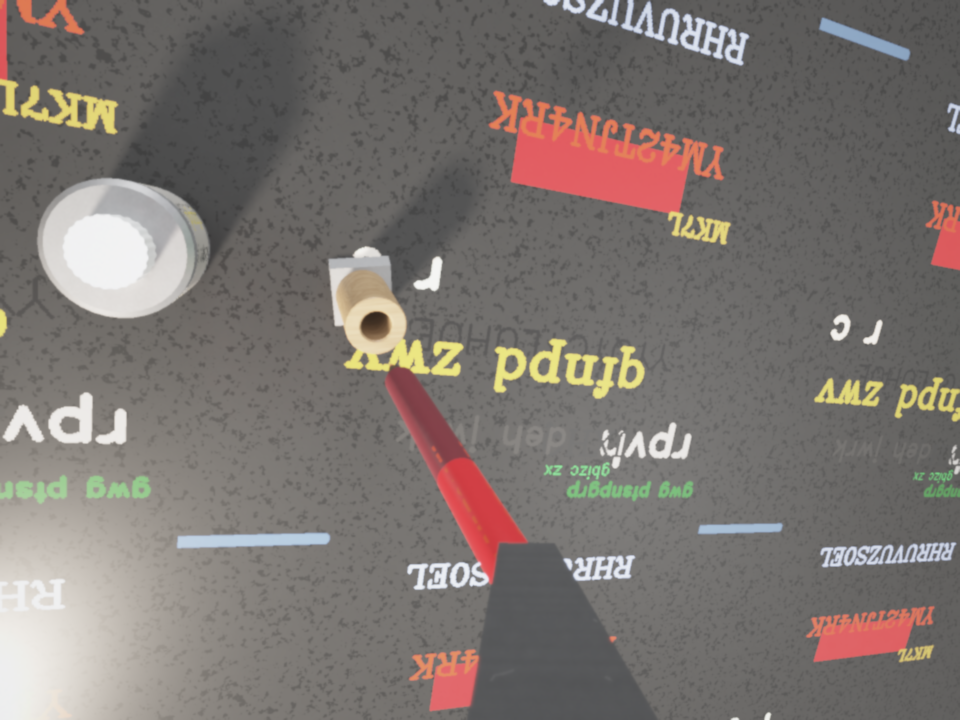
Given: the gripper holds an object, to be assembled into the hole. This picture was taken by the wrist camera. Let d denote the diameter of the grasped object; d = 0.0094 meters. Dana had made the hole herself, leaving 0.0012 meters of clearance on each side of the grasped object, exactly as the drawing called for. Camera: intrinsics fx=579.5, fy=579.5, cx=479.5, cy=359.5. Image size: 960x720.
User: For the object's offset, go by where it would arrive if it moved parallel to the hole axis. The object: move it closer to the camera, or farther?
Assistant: Closer
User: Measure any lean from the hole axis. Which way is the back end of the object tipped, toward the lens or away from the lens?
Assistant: Toward the lens
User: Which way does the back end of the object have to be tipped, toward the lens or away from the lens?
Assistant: Away from the lens
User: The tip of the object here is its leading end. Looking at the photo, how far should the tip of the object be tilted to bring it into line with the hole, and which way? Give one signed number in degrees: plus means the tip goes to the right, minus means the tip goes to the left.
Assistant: 3°
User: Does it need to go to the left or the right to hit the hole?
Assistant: right
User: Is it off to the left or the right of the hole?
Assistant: left
